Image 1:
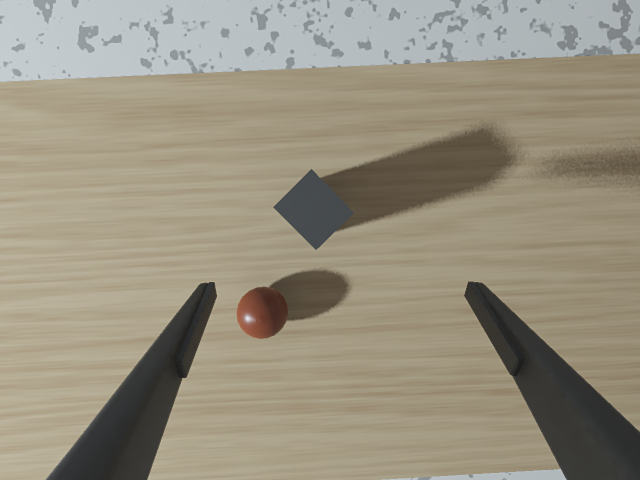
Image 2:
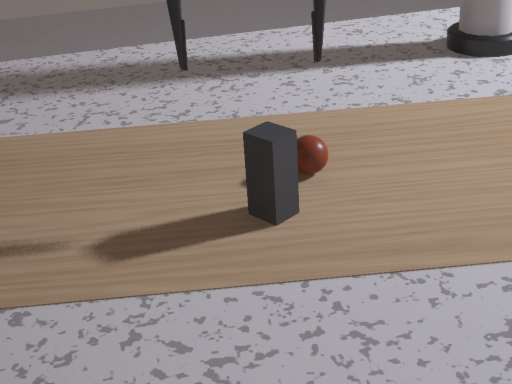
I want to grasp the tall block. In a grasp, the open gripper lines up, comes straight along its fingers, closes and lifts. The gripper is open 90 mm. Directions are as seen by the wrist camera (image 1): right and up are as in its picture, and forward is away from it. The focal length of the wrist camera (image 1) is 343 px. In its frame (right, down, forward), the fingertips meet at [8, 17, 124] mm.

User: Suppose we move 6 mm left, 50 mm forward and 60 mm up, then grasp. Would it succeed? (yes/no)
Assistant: no

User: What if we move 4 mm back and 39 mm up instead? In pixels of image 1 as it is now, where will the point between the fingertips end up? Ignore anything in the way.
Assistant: [342, 178]

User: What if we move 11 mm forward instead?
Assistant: [339, 284]
